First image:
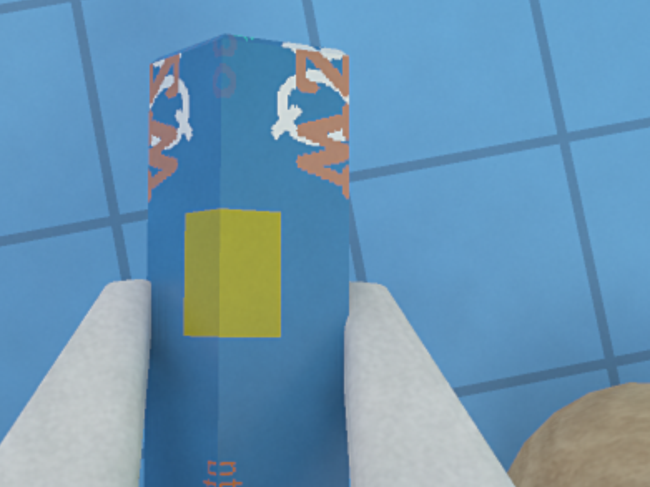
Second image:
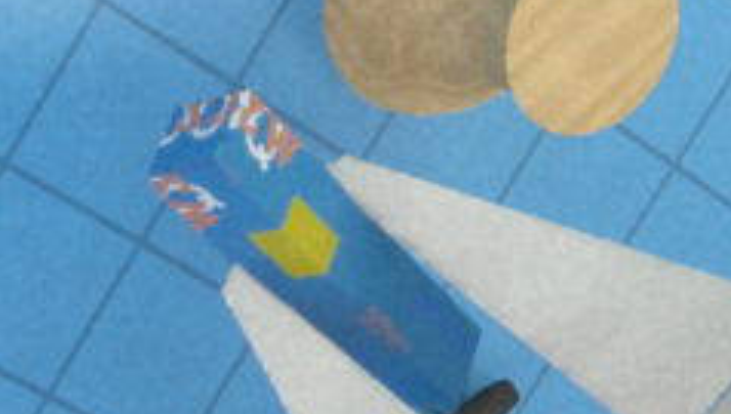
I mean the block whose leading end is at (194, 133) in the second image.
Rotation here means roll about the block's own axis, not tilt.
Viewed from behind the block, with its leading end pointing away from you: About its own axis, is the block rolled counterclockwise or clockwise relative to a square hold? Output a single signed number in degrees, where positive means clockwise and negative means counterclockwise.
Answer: 32
